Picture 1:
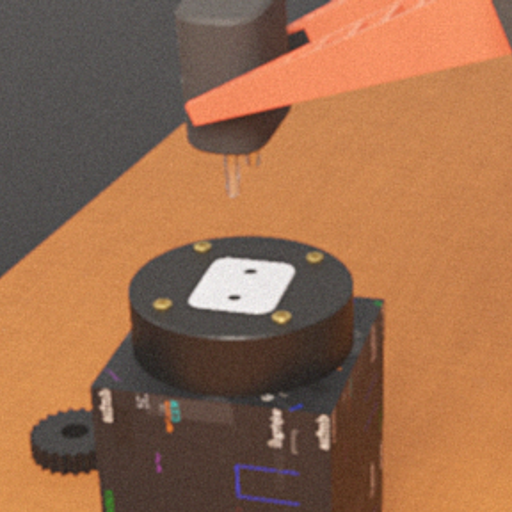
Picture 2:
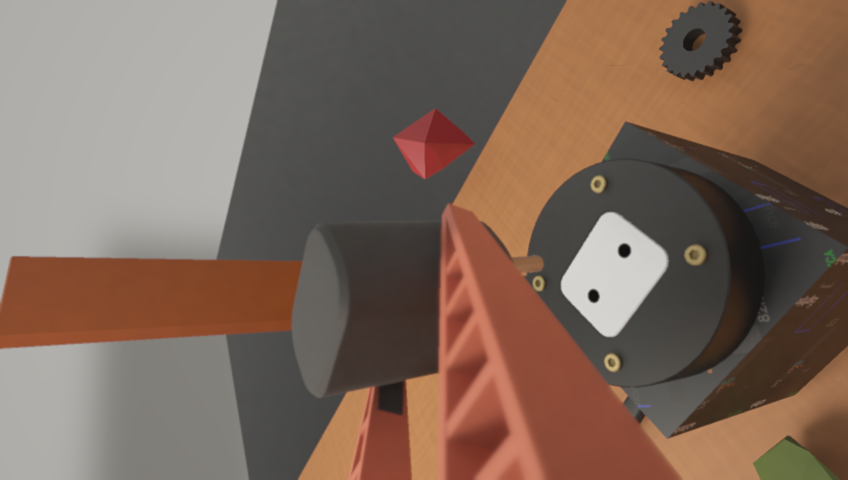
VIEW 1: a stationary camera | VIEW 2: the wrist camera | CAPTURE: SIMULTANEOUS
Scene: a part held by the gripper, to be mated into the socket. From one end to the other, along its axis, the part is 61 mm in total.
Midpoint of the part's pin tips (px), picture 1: x=243, y=179
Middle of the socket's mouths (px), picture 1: x=242, y=284
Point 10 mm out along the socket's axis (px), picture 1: x=241, y=256
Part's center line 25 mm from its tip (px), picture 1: x=238, y=106
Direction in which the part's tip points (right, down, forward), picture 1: [0.06, 0.79, 0.60]
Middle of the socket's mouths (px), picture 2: x=608, y=273
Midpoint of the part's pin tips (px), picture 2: x=524, y=288
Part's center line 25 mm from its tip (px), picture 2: x=450, y=297
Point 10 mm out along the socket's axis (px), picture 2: x=589, y=273
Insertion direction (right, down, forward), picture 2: [0.83, 0.04, 0.56]
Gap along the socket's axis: 38.7 mm
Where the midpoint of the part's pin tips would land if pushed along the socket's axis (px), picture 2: x=609, y=287
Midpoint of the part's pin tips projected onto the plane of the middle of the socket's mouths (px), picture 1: x=248, y=289
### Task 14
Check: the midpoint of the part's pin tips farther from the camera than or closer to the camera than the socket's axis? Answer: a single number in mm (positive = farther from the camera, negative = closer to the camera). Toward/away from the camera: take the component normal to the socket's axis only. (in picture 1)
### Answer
-3.9
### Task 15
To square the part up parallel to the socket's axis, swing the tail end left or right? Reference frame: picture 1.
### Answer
Right
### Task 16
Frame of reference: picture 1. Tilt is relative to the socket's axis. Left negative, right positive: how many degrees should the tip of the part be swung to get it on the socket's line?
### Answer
-2°
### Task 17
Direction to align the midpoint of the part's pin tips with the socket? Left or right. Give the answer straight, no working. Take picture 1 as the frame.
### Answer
Left
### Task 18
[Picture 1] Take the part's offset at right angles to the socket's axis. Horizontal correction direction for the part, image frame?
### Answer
left
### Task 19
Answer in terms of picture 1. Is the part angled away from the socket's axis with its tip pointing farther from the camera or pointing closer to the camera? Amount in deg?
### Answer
5° farther
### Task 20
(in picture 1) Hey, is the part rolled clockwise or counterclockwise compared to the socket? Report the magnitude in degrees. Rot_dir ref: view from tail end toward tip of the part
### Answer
3° clockwise
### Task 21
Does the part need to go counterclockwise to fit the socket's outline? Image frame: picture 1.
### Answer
Yes
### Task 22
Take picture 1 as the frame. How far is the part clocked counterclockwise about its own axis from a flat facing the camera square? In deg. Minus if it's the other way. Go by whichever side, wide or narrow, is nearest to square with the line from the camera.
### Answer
-21
